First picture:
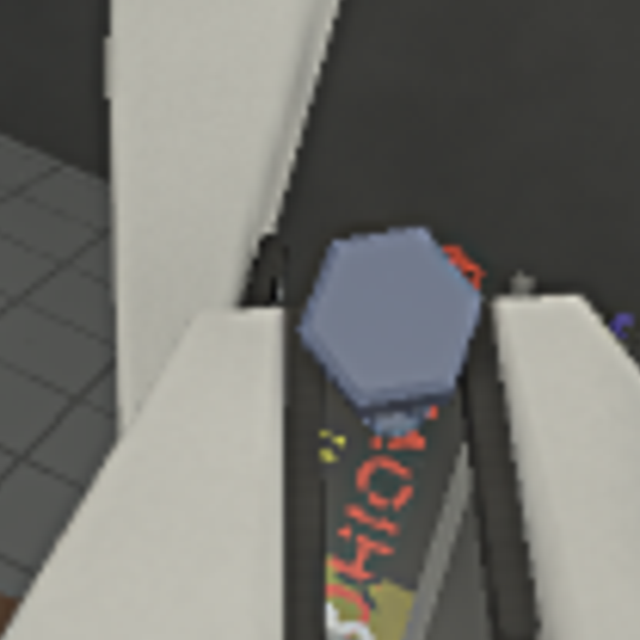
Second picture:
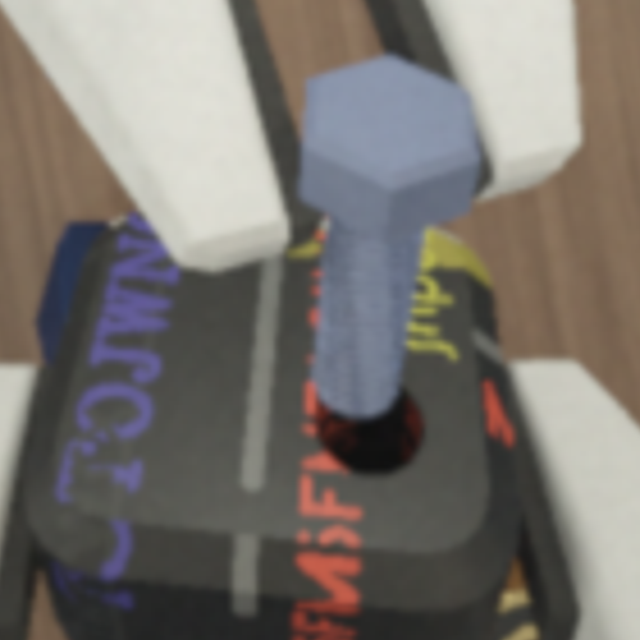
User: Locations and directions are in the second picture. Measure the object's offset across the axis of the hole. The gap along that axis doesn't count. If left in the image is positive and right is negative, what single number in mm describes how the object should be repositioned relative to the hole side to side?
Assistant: -1.2 mm

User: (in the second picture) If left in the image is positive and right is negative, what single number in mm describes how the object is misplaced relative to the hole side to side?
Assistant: +1.2 mm

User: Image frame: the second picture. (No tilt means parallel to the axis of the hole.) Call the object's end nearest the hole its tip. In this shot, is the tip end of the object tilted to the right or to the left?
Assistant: It's tilted to the left.

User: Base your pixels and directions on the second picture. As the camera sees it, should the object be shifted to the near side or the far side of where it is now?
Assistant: the near side

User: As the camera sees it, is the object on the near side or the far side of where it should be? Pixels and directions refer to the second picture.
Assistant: the far side

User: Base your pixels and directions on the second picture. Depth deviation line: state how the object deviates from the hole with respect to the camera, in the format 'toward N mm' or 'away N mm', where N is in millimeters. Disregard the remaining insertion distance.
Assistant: away 2.2 mm
